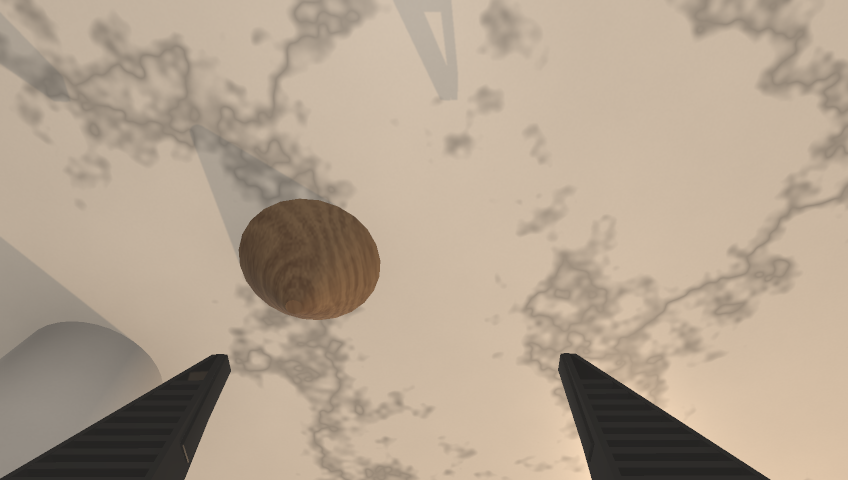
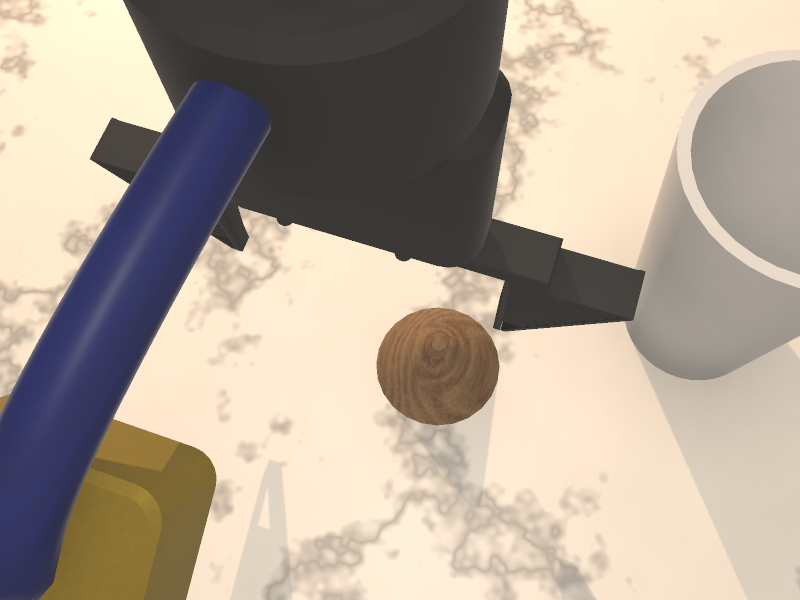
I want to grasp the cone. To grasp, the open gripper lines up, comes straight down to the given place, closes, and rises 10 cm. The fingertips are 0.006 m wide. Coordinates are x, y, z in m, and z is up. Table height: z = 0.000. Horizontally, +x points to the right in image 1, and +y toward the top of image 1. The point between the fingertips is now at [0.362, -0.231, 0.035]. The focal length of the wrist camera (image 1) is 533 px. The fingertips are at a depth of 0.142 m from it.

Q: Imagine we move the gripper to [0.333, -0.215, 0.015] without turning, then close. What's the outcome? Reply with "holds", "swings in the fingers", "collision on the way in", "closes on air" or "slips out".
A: slips out

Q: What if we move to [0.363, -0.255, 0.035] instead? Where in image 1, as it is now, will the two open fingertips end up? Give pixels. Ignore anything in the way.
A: [249, 428] and [553, 427]
